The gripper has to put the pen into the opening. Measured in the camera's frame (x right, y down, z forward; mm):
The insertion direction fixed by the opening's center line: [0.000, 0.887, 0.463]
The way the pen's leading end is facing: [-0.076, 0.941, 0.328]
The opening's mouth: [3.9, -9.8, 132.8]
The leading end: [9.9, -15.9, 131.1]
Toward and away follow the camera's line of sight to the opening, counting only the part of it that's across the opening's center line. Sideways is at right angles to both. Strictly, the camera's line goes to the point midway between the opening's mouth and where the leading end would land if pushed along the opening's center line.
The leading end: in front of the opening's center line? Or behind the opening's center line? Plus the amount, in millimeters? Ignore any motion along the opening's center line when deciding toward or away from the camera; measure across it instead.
behind, 1.7 mm

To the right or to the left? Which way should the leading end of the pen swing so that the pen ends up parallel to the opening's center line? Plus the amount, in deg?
right, 4°

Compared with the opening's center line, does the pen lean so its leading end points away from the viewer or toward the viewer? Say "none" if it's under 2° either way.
toward

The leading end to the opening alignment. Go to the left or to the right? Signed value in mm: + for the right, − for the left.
-5.9
